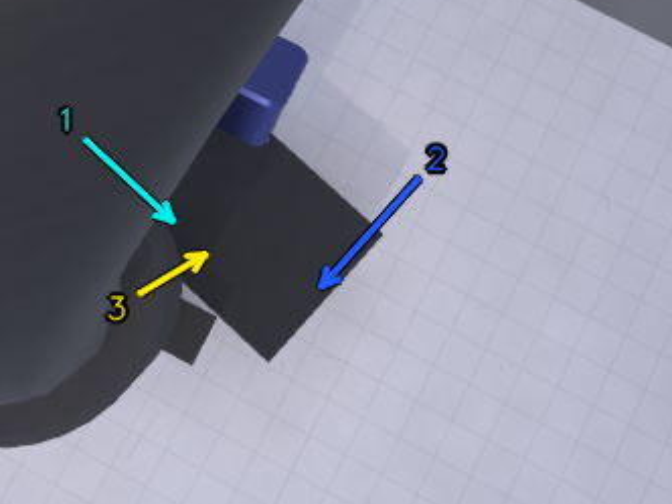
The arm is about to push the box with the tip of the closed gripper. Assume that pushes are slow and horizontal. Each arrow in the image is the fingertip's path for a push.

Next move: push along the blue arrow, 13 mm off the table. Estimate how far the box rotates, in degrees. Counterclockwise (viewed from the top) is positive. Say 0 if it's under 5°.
-33
